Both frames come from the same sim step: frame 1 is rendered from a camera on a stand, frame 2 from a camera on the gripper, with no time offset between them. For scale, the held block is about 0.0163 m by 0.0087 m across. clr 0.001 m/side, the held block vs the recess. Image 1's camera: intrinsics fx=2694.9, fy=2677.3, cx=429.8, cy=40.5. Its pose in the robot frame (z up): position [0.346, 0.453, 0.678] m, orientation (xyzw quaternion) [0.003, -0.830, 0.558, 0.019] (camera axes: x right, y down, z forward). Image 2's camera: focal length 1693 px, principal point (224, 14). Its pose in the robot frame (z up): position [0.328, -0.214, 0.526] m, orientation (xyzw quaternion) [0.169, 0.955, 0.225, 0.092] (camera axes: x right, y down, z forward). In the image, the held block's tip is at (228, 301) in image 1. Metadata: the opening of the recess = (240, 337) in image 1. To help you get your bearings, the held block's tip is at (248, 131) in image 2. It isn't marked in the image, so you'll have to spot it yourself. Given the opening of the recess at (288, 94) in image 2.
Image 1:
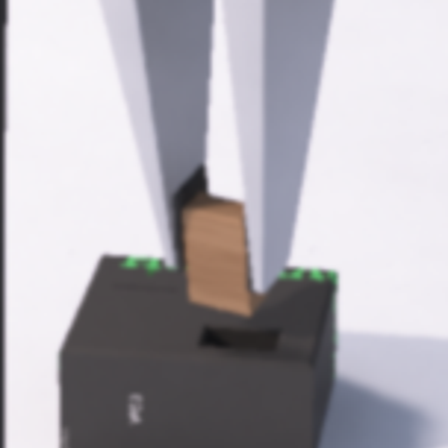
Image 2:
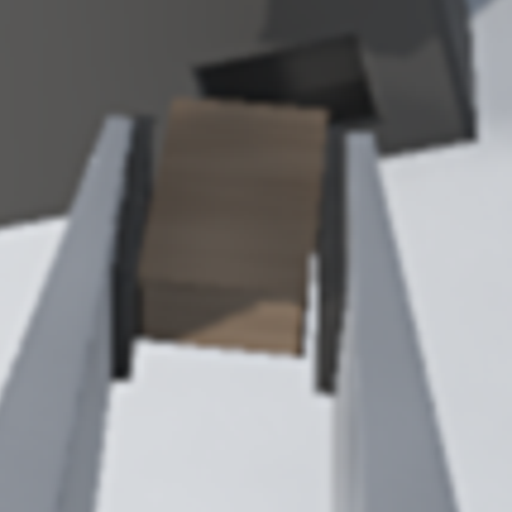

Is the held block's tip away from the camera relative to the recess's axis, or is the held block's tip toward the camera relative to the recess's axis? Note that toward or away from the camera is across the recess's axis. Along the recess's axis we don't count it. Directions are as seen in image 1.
Away
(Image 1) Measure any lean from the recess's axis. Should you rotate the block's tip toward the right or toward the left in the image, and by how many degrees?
Toward the left, 4°
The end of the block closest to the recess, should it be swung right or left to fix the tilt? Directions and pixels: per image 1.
It should be swung left.
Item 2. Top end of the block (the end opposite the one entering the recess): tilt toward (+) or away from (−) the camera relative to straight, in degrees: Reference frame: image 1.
8°
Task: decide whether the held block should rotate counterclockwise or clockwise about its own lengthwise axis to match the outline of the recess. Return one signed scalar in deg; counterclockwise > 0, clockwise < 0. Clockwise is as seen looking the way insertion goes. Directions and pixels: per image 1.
19
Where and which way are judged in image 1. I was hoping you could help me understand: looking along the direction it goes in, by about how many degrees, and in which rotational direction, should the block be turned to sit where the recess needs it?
19° counterclockwise
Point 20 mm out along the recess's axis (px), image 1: (241, 264)
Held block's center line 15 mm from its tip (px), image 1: (224, 250)
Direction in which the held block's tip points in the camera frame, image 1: [0.02, 0.86, 0.51]
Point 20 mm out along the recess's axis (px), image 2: (274, 193)
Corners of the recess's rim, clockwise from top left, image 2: (196, 69), (356, 37), (379, 119), (222, 149)
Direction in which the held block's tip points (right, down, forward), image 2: [0.10, -0.59, 0.80]
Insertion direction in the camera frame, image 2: [0.10, -0.46, 0.88]
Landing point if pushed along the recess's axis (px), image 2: (255, 89)
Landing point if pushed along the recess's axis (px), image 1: (228, 333)
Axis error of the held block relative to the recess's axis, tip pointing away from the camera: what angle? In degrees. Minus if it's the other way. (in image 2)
-9
